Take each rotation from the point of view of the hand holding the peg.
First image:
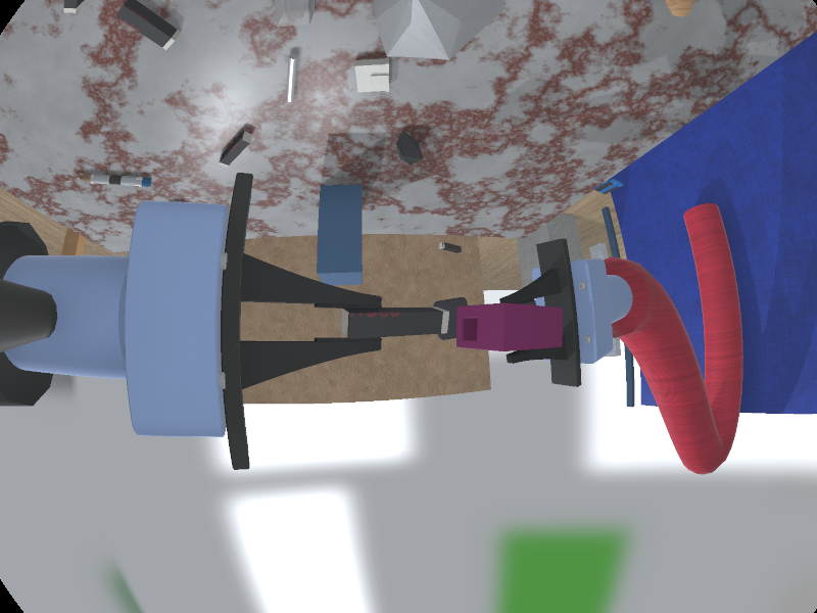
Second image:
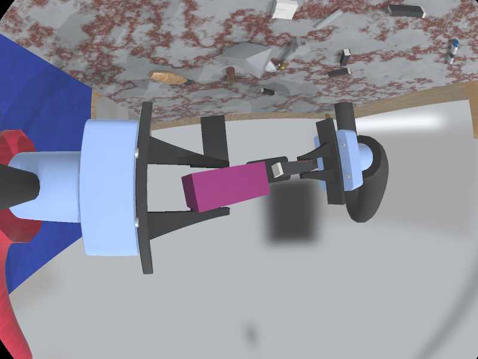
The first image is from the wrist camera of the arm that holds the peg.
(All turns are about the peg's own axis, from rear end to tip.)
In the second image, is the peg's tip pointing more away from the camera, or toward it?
Toward

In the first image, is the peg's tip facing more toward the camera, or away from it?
Away

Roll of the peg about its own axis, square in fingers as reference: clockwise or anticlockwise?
Clockwise

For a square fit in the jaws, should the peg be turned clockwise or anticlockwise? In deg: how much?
Anticlockwise, 13.3°
